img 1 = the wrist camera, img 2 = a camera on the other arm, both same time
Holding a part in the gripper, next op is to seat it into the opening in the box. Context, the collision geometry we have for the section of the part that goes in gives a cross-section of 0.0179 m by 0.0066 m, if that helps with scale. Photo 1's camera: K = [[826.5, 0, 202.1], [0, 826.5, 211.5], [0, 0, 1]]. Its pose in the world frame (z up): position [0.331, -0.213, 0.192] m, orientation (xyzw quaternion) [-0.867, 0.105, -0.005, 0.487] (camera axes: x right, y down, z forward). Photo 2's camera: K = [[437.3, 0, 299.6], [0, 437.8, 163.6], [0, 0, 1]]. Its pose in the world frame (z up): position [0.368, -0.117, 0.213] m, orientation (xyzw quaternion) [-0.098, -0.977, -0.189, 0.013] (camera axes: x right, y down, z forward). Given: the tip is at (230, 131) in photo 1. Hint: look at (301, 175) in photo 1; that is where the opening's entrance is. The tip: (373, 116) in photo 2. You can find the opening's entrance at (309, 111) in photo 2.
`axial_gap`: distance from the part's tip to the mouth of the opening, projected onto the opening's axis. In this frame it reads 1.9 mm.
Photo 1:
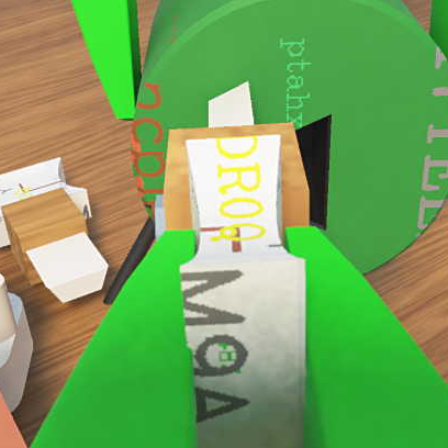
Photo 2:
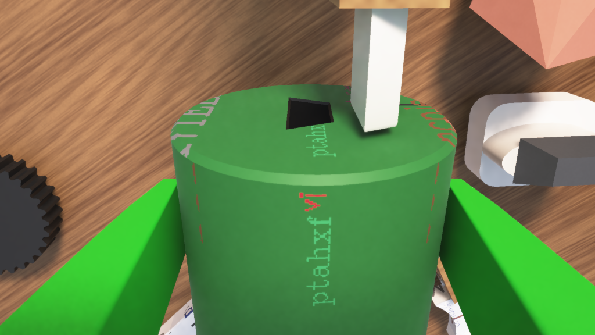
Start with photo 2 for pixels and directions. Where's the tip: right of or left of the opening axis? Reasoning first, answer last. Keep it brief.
Tip at (373, 116), opening at (309, 111)
Gap along the axis ≈ 1.9 mm
Pushed straight in, it lands at (372, 126)
Its miss has a component of 63.4 px right
Scale that way ≈ 4.84 px/mm
Offset = 63.4 / 4.84 = 13.1 mm
Answer: Right
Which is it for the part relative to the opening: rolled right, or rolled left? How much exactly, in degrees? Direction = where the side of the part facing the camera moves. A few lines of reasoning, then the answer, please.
Across its tip, its midline runs from (357, 117) to (389, 116)
Matched to the opening, that would run from (357, 116) to (389, 116)
So it's rolled about 2° right
Answer: Right, 2 degrees
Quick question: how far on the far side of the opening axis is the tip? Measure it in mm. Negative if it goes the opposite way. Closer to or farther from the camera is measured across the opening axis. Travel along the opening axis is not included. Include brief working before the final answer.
Photo 2: tip at (373, 116), opening at (309, 111)
Photo 1: tip at (230, 131), opening at (301, 175)
Let g be the gap along the axis, d the offset away from photo 2's camera, and s the offset to the right in photo 2
s ≈ 13.1 mm
In photo 2 it looks -0.9 mm out along the axis: 0.95 g + 0.3 d - 0.02 s = -0.9
In photo 1 it looks -9.7 mm out along the axis: 0.46 g + 0.84 d - 0.28 s = -9.7
Solving: g = 1.9 mm, d = -8.2 mm
Answer: -8.2
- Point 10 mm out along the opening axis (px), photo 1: (307, 202)
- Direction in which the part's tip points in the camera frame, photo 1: [0.00, -0.48, 0.88]
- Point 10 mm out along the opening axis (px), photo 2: (310, 65)
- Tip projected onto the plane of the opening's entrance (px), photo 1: (229, 127)
